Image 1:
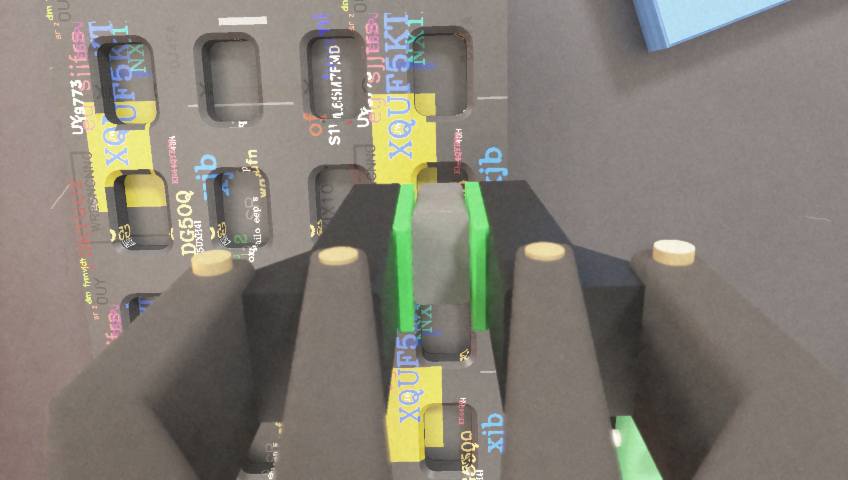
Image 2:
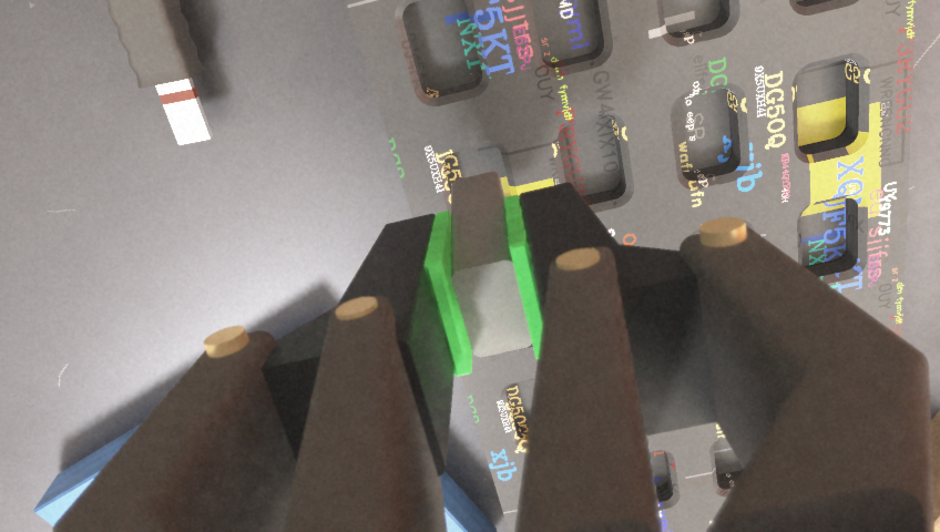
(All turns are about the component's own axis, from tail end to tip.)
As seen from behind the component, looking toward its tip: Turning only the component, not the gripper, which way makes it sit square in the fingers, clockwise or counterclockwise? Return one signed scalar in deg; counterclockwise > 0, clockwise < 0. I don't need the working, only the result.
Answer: 0

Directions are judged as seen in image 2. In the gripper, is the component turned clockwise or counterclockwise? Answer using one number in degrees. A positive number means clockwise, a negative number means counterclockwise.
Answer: 0

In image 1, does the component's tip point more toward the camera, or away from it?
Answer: Away
